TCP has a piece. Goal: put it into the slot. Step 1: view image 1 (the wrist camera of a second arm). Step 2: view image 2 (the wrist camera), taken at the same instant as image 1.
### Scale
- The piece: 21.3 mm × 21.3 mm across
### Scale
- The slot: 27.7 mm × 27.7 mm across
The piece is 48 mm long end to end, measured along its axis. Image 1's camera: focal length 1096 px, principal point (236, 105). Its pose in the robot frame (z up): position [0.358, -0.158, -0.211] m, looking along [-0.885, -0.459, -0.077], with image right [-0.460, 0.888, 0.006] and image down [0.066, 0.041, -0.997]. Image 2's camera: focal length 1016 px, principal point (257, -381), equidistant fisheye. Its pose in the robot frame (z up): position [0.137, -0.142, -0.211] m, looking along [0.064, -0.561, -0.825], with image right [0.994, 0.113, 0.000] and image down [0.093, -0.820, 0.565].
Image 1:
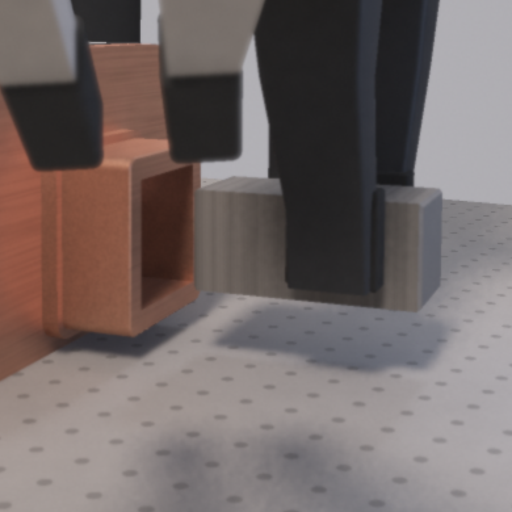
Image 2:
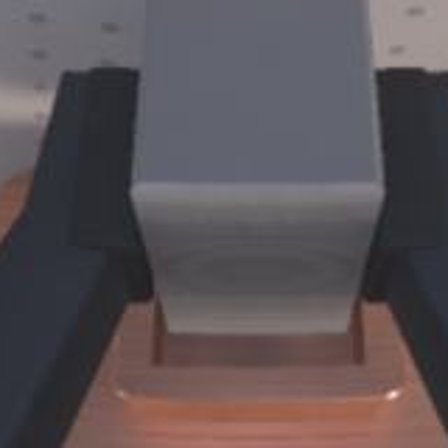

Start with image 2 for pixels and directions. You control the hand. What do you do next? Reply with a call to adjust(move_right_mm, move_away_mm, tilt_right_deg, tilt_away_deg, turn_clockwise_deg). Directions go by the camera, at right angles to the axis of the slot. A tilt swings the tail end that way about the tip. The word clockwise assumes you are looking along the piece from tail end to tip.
adjust(0.1, 1.4, 0, 0, 0)
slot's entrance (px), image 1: (168, 233)
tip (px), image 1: (212, 230)
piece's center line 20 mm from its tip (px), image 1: (300, 237)
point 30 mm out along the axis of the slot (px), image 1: (297, 244)
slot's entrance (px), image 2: (258, 274)
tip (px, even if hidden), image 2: (257, 259)
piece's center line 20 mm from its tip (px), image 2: (257, 202)
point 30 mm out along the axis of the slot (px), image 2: (258, 193)
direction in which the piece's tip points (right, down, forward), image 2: [0.00, 0.82, 0.57]
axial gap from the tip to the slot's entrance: 10.4 mm
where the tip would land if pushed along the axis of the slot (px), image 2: (257, 283)
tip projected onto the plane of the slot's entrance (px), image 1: (168, 227)
